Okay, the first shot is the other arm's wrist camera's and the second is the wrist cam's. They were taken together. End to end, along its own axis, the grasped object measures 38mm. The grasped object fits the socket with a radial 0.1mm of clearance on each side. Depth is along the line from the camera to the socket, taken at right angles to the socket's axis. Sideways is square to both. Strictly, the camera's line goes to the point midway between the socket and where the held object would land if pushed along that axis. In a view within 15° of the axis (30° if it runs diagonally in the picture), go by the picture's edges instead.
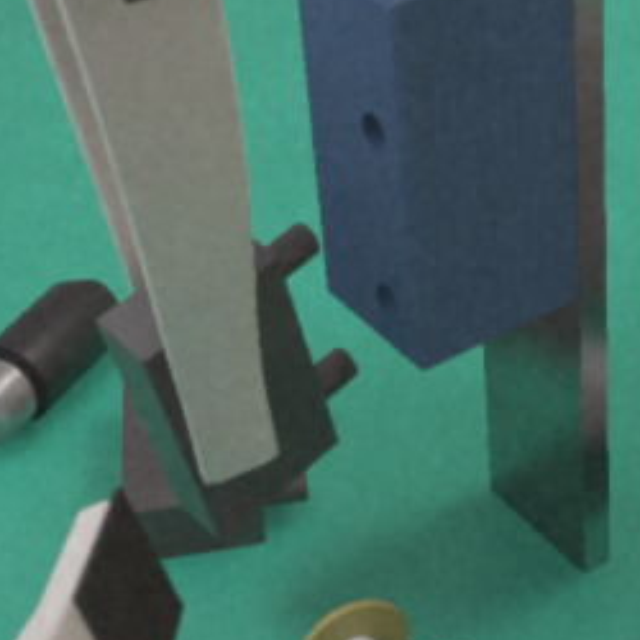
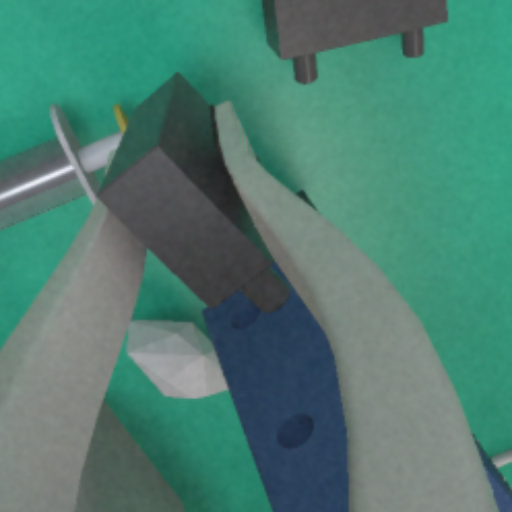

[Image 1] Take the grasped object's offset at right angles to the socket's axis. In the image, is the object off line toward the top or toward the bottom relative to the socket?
Toward the bottom
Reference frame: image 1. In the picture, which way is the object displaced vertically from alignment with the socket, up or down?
Down
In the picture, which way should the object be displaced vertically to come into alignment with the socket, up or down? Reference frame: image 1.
Up
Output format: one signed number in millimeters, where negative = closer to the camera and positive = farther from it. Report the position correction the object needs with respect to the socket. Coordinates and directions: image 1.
-21
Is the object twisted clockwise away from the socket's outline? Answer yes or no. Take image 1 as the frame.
Yes
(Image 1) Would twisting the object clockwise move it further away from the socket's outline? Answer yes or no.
Yes
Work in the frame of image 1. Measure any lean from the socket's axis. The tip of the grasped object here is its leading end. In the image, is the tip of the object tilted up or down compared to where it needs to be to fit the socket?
up
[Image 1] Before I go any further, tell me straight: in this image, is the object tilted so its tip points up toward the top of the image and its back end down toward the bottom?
Yes
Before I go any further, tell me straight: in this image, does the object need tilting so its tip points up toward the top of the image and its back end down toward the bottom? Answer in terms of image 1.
No
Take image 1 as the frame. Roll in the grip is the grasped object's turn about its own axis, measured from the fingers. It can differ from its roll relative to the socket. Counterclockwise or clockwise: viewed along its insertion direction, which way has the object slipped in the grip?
It has slipped clockwise in the grip.
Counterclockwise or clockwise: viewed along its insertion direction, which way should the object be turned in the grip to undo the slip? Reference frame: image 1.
It should be turned counterclockwise in the grip.
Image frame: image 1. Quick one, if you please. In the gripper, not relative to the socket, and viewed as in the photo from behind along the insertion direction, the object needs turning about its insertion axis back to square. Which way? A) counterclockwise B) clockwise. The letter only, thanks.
A
